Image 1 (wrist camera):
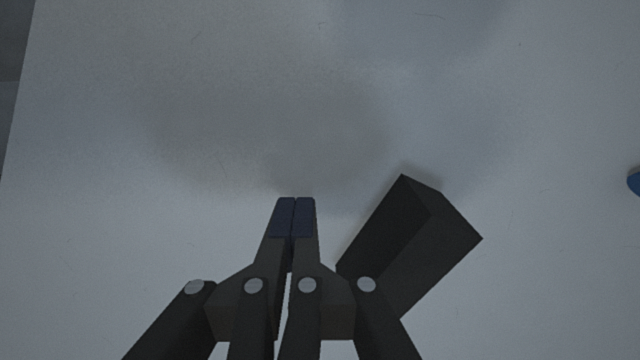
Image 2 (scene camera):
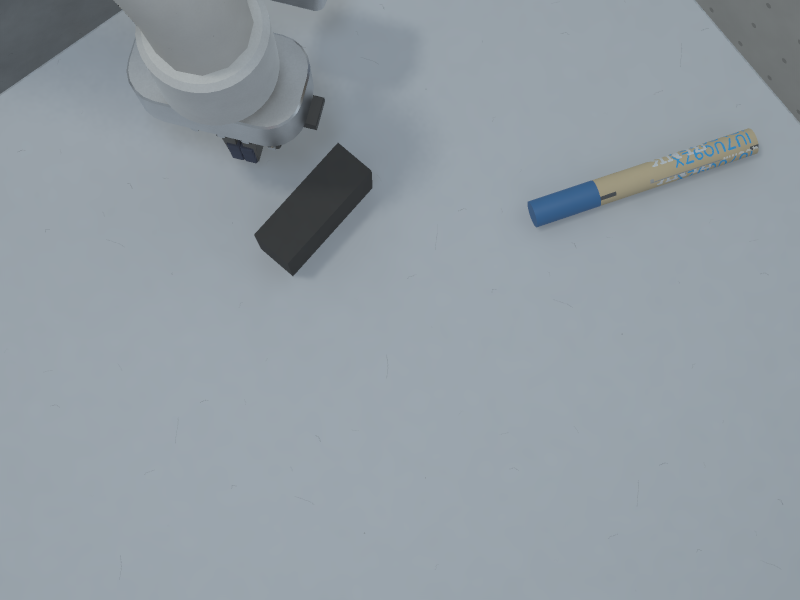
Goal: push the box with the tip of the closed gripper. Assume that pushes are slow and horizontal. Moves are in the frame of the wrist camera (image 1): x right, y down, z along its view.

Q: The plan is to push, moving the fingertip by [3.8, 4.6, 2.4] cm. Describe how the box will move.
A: It slides, and turns counterclockwise by about 35° (seen from above).

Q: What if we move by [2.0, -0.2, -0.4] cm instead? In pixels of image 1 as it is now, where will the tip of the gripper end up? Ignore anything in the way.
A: [342, 209]

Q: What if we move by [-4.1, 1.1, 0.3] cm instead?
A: [208, 237]

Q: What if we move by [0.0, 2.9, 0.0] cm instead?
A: [296, 278]

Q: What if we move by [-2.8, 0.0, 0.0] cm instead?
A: [234, 214]
